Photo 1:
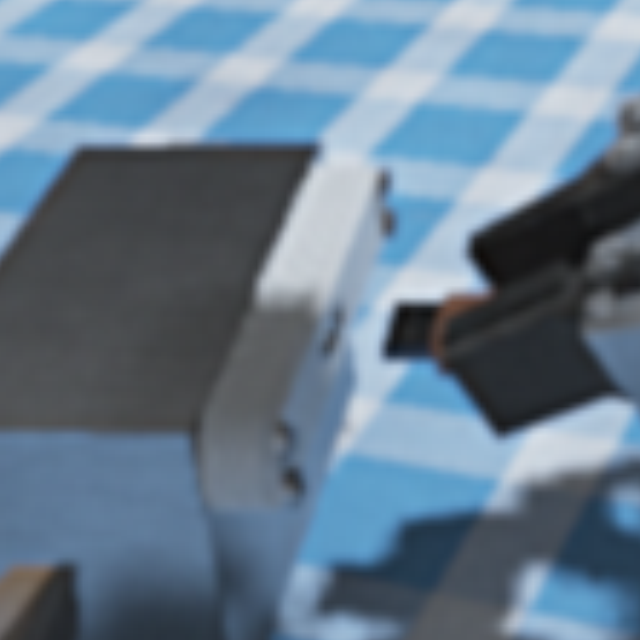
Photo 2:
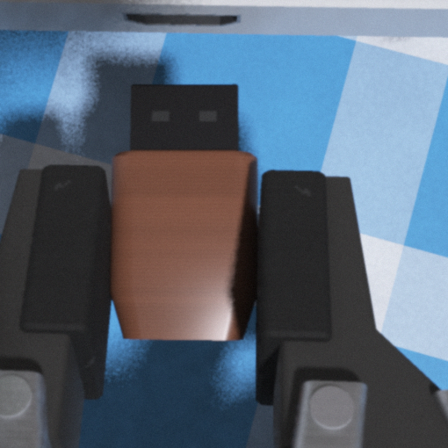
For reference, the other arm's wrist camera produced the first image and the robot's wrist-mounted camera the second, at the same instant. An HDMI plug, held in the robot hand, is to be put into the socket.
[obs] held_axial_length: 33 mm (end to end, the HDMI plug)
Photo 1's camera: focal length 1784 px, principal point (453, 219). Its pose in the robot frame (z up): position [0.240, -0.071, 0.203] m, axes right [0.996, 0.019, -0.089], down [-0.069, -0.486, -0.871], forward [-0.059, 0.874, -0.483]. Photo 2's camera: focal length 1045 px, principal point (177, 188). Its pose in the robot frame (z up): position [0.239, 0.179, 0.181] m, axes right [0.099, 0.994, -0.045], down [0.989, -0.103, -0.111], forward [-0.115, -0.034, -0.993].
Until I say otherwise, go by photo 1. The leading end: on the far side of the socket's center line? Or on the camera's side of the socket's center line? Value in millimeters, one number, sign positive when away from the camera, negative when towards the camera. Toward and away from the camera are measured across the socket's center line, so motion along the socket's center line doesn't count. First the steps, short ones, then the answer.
Photo 1: leading end at (387, 335), socket at (333, 332)
Photo 2: leading end at (185, 87), socket at (182, 19)
Let g be the gap along the axis, d the offset away from photo 1's camera, and s the offset downward in photo 1
s ≈ 0.3 mm
In photo 1 it looks 8.9 mm out along the axis: 0.97 g + 0.24 d = 8.9
In photo 2 it looks 0.7 mm across the axis (right is positive): 0.86 d - 0.5 s = 0.7
Solving: g = 8.9 mm, d = 1.0 mm
So: 1.0
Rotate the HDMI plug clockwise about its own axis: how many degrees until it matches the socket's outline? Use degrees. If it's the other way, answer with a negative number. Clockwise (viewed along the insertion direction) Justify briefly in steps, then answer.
Across its leading end, its midline runs from (386, 323) to (389, 346)
Matched to the socket, that would run from (386, 323) to (389, 346)
So it's rolled about 0°
So: 0
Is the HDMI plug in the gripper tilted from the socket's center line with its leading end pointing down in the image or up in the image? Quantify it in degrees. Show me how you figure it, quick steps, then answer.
Leading end at (387, 335)
10 mm back along its center line: (447, 334)
If it were straight, that would be at (447, 335)
The difference has a component of 1.1 px up in the image
At about 6.1 px/mm, that's 1.1 / 6.1 = 0.2 mm
Its back end leans asin(0.2 / 10) = 1° that way, so its leading end points down in the image
So: down, 1 degree
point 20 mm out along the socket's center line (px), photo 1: (452, 333)
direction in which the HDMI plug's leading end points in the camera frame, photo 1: [-0.99, 0.02, 0.15]
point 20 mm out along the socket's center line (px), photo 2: (177, 169)
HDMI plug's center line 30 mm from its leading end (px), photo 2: (183, 316)
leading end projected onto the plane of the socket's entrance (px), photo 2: (187, 21)
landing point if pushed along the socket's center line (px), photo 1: (334, 334)
